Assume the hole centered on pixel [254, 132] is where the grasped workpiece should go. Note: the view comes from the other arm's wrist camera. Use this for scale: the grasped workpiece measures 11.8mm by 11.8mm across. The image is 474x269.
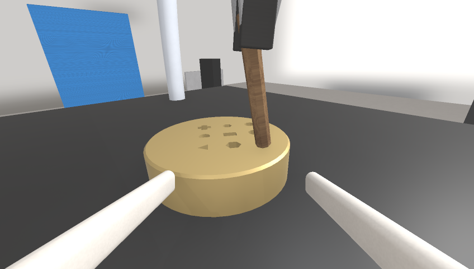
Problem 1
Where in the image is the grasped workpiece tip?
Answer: [263, 144]
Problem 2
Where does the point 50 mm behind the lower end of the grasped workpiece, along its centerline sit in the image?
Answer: [255, 84]
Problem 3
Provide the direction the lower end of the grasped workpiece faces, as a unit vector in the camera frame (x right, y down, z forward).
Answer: [0.17, 0.86, 0.49]
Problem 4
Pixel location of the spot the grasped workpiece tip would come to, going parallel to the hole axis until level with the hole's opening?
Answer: [263, 148]
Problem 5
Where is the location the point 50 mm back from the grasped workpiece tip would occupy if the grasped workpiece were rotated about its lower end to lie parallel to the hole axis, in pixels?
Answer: [265, 81]
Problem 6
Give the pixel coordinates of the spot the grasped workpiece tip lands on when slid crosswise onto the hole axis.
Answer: [254, 128]
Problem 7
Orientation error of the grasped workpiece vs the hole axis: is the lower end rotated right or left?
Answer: Right
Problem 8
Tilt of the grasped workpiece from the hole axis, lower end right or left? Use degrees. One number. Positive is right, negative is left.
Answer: 8
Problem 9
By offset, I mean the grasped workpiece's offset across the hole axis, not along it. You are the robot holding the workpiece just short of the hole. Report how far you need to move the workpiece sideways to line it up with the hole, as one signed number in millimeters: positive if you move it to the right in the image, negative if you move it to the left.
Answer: -8.1 mm
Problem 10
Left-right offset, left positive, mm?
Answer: -8.1 mm
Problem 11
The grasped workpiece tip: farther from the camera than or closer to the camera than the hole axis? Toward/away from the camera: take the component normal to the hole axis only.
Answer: Closer
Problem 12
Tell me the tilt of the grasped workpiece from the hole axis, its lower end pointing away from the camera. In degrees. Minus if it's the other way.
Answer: 8
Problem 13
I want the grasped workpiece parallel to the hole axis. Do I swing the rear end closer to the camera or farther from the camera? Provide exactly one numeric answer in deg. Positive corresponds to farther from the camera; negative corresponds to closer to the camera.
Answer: 8
